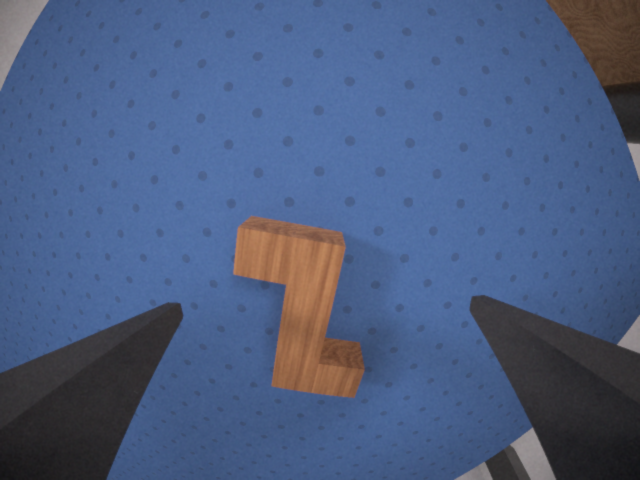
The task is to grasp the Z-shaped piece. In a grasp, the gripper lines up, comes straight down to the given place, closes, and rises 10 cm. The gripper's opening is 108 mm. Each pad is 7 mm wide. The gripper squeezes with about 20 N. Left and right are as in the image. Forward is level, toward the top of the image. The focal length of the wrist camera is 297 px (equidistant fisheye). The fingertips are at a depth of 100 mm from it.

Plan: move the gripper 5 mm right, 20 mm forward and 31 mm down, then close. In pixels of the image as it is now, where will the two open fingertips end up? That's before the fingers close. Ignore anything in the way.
(215, 235) and (457, 229)

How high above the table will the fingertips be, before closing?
19 mm

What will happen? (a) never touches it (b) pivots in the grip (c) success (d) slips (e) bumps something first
d
